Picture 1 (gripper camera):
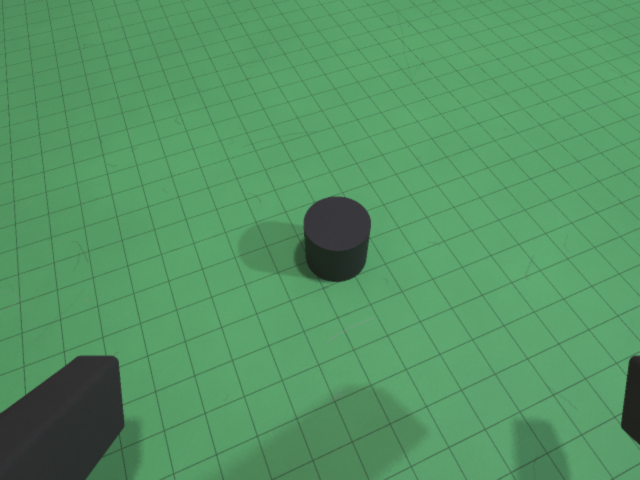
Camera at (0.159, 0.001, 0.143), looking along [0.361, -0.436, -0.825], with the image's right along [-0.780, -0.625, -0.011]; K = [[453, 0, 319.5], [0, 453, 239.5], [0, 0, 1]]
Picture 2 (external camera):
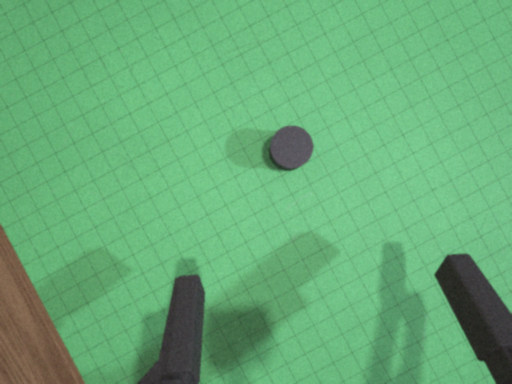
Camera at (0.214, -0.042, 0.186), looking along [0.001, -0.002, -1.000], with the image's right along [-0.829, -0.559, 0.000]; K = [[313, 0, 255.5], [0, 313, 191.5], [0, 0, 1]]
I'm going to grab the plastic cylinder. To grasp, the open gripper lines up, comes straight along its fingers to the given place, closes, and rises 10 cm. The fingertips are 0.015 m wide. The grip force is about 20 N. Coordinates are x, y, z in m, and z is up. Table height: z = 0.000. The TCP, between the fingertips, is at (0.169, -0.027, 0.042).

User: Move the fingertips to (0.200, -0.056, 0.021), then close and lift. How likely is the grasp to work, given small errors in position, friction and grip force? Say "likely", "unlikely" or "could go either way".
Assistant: unlikely

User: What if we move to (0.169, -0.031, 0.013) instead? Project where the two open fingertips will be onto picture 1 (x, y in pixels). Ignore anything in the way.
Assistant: (172, 413) and (569, 413)
